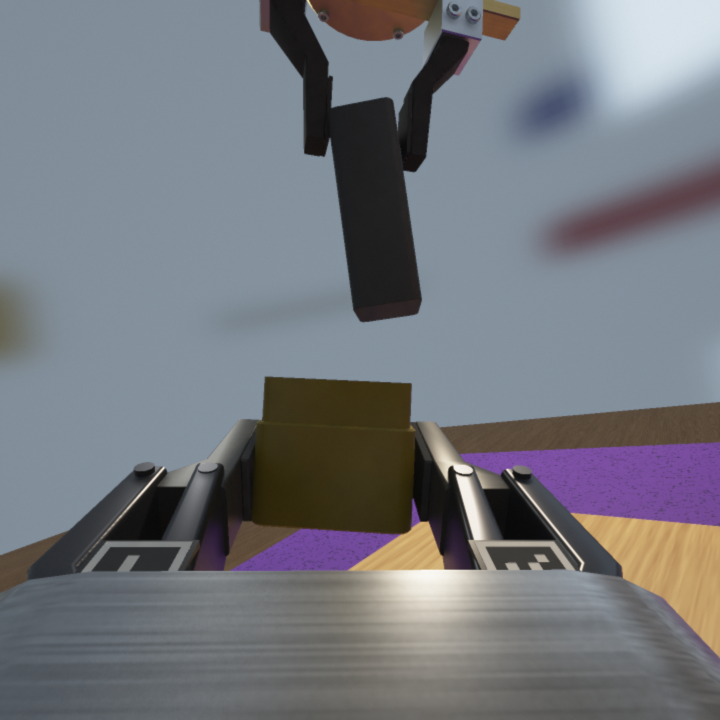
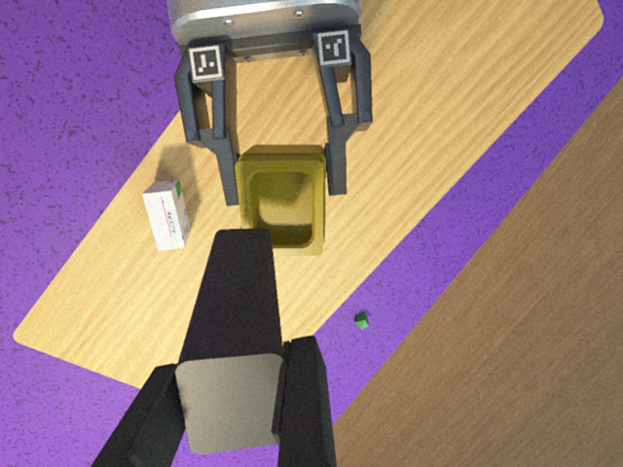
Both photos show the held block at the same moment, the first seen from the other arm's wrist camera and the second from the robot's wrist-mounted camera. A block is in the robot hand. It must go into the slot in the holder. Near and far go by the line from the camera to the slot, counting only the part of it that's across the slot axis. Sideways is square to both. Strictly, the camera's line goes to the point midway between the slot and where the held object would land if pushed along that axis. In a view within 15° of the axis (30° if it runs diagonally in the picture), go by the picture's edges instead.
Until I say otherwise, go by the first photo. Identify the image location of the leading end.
(388, 312)

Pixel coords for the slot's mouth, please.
(344, 380)

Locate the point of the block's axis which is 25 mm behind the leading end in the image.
(379, 248)

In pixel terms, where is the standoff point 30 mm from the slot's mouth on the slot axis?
(348, 294)

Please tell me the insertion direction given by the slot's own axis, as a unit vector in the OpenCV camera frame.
[-0.05, 1.00, -0.05]

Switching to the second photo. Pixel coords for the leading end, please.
(244, 261)

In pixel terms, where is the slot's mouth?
(281, 211)

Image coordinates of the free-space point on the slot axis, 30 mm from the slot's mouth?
(273, 236)

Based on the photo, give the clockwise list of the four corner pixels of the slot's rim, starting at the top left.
(247, 172), (311, 172), (312, 246), (254, 246)

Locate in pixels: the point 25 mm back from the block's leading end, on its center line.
(242, 294)

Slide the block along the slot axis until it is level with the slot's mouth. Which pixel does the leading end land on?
(255, 236)

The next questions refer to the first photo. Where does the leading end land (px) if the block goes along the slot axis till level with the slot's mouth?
(385, 383)

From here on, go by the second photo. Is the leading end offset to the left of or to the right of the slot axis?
Left

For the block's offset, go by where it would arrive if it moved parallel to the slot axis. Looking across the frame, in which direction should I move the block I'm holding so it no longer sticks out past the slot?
To the right.

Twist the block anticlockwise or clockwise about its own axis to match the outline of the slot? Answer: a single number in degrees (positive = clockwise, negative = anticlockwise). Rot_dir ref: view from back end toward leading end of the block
-2.8

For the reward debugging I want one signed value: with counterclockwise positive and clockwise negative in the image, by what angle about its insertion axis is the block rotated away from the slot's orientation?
-2.8°

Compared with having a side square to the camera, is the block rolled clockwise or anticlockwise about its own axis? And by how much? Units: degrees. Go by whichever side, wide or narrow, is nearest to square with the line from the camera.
Anticlockwise, 6.1°

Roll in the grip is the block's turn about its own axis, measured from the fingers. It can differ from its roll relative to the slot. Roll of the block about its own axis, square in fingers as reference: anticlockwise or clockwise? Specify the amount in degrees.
Clockwise, 18.2°

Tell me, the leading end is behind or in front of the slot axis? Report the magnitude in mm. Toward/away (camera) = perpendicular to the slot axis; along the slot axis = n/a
Behind, 18.7 mm

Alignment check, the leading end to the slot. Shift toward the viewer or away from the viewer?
Toward

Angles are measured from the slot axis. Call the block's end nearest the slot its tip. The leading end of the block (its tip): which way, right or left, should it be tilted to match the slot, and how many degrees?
Right, 9.6°

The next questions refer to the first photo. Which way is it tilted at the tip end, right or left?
right

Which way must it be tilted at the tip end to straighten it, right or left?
left
